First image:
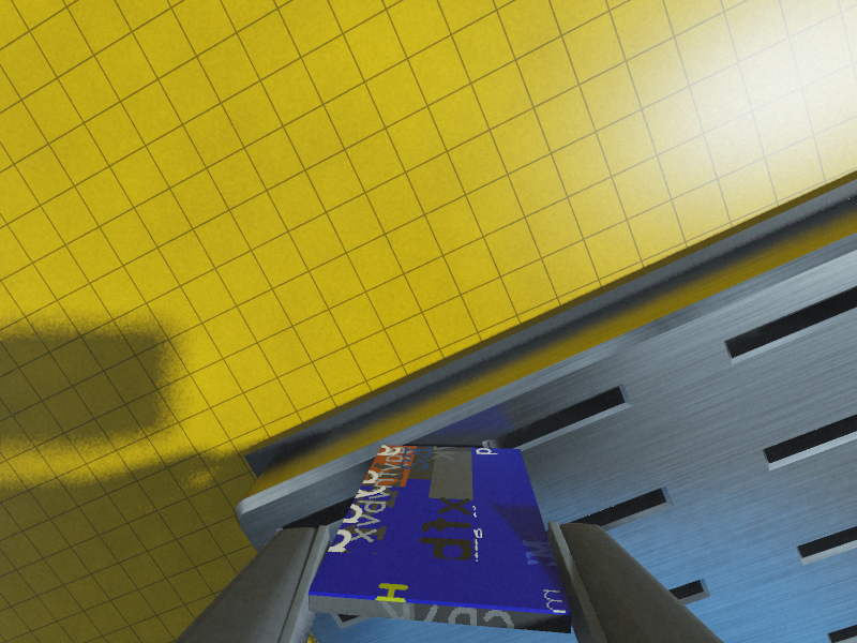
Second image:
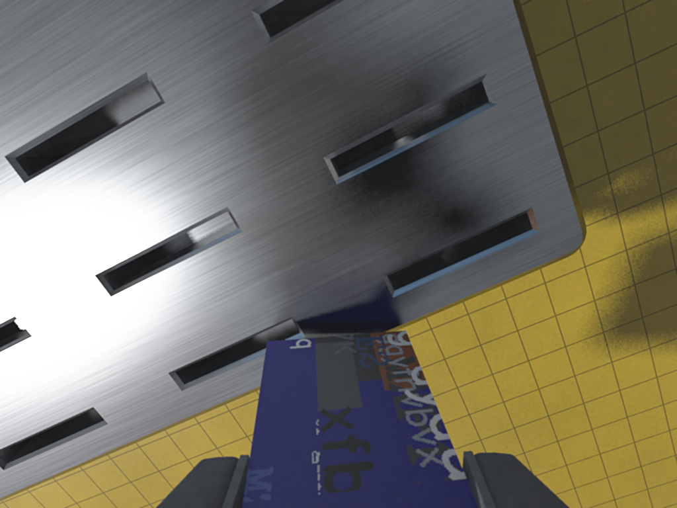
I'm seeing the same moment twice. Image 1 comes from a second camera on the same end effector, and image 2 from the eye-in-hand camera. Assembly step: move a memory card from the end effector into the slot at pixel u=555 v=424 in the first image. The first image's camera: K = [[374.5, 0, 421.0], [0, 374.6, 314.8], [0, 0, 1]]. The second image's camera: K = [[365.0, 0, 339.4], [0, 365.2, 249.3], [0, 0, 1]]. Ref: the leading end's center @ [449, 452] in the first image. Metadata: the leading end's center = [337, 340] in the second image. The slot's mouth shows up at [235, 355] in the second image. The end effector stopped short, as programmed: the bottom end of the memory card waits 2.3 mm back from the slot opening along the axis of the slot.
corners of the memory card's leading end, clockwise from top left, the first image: [382, 444], [519, 448], [519, 460], [382, 455]
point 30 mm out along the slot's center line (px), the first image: [651, 574]
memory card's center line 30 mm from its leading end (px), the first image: [435, 595]
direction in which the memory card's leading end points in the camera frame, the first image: [0.12, -0.09, 0.99]
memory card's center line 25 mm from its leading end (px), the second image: [355, 482]
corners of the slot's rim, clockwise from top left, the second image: [173, 374], [291, 320], [299, 335], [182, 387]
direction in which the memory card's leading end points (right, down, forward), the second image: [-0.09, -0.41, 0.91]
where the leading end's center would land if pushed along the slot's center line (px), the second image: [337, 333]
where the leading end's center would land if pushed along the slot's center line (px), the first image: [449, 445]

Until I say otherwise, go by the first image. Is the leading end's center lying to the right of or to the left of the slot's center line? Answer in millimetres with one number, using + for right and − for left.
-19

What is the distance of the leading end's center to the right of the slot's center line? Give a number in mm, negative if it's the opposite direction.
-19

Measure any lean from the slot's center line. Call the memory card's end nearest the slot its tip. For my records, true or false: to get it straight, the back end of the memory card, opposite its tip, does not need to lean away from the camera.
False

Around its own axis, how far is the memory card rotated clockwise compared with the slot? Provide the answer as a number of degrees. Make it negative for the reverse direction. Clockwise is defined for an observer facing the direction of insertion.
24.3

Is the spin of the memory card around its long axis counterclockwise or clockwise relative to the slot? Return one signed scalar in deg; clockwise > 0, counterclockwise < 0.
24.3

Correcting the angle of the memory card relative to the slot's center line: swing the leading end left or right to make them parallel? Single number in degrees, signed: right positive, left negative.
-2.3

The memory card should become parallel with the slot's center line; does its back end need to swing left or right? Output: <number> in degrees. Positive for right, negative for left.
2.3

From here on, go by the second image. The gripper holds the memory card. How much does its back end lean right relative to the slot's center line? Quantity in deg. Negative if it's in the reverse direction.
6.1

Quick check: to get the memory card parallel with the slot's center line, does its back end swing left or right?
left

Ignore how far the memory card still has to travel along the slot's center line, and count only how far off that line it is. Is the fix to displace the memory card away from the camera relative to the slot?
Yes

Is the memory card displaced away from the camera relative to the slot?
No
